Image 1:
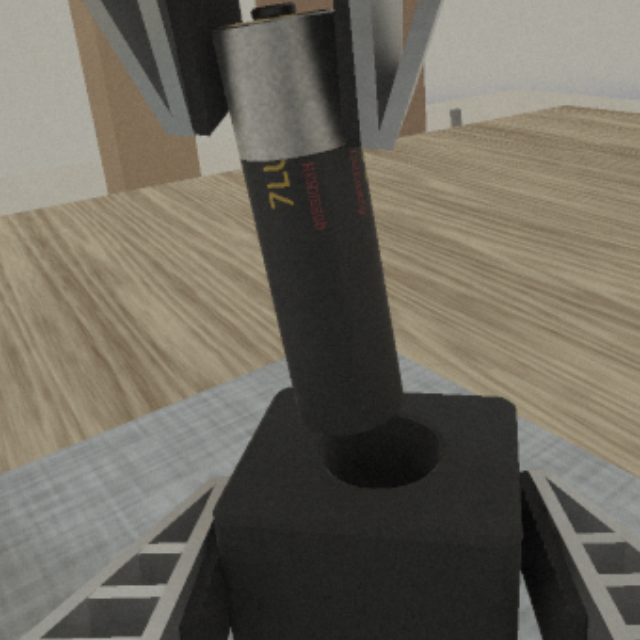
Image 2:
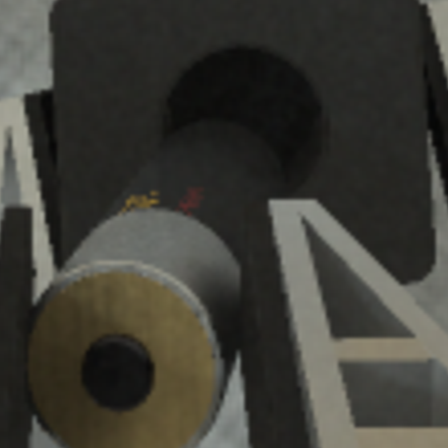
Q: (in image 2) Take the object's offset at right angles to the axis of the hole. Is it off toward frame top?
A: No
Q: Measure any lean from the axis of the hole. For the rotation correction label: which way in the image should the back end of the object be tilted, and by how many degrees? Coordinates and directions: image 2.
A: Right, 6.7°
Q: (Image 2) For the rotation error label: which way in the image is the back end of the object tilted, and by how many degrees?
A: Left, 6.7°
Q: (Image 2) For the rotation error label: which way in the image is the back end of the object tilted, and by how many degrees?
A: Left, 6.7°
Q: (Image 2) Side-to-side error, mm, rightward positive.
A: -2.7 mm
